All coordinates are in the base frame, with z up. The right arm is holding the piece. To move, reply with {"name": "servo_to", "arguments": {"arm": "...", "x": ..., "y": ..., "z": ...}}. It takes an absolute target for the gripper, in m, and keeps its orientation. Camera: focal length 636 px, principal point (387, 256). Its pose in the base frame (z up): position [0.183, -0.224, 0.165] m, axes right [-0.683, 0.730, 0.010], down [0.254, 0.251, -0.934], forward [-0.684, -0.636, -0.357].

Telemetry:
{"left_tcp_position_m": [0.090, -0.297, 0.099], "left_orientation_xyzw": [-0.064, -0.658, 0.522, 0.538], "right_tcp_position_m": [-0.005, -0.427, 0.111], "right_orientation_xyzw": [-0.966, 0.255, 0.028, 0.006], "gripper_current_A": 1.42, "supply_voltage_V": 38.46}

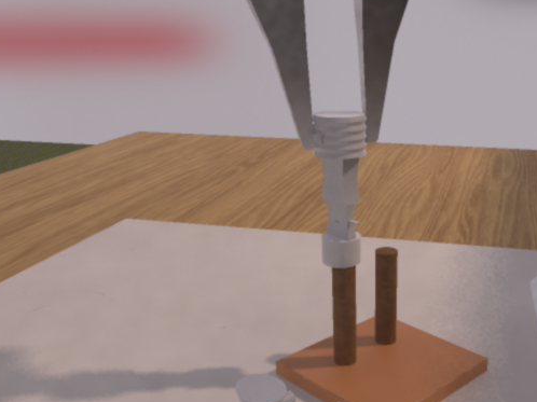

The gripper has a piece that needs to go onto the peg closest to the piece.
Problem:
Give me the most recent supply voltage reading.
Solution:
38.46 V
